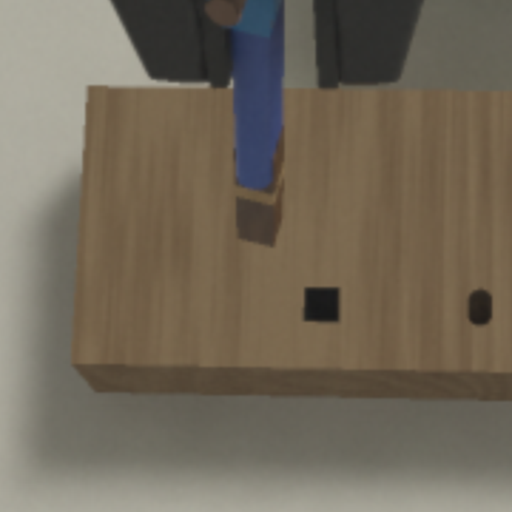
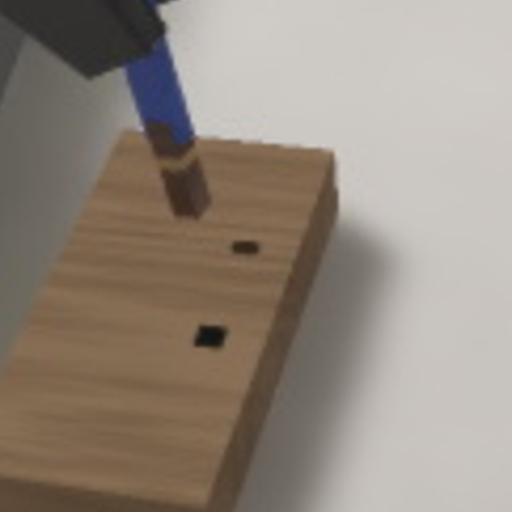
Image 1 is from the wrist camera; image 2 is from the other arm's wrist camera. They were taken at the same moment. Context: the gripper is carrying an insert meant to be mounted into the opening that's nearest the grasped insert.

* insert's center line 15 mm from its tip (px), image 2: (162, 108)
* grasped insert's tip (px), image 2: (193, 210)
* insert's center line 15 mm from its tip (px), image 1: (259, 131)
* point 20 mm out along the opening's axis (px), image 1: (309, 238)
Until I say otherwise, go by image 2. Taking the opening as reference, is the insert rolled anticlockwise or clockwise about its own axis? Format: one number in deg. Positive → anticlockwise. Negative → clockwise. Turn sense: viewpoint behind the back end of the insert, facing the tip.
-12
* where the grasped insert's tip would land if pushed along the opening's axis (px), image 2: (217, 359)
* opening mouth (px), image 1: (321, 304)
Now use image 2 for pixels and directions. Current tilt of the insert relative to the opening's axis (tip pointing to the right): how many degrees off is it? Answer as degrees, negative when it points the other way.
7
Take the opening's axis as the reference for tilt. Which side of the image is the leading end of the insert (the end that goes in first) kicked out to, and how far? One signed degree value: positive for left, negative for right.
-7°
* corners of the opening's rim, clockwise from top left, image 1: (305, 287), (339, 288), (338, 321), (303, 321)
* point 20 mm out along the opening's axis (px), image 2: (193, 231)
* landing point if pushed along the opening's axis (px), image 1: (286, 322)
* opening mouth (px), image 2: (210, 336)
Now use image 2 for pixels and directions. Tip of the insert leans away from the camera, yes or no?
No
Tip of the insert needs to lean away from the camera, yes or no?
Yes
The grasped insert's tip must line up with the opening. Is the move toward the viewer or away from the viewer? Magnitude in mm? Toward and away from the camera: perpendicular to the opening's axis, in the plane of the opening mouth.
5 mm away
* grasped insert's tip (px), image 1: (260, 228)
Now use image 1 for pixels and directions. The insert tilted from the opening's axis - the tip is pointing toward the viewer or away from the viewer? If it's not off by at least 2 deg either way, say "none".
toward
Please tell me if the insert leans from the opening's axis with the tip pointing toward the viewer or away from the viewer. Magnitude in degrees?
8 deg toward
